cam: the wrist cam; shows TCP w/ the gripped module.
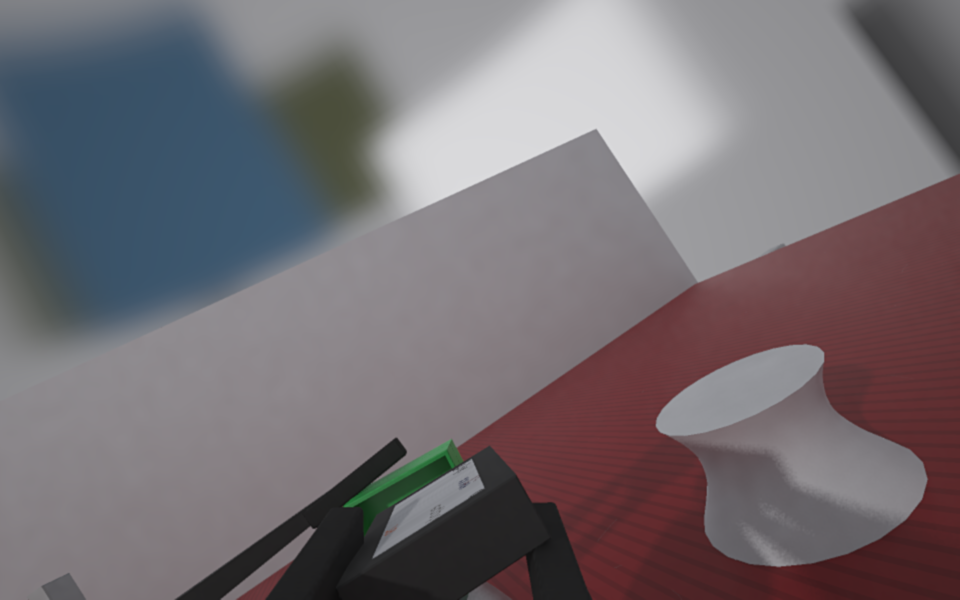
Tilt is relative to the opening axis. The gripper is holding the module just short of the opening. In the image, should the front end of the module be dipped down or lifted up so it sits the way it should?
up
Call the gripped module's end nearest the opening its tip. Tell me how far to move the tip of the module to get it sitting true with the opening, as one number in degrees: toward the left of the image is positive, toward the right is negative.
-5°
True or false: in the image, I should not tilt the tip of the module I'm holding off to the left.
True
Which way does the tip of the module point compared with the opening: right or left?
Left
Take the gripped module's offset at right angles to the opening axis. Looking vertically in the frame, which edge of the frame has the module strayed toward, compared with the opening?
The top edge
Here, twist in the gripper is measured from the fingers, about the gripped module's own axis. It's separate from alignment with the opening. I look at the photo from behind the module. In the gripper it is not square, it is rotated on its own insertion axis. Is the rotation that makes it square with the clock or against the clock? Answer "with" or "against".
with
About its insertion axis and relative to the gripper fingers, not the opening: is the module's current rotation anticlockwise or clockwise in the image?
anticlockwise
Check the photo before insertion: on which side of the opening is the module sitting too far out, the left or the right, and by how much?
The right, 16 mm
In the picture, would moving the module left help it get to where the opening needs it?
Yes
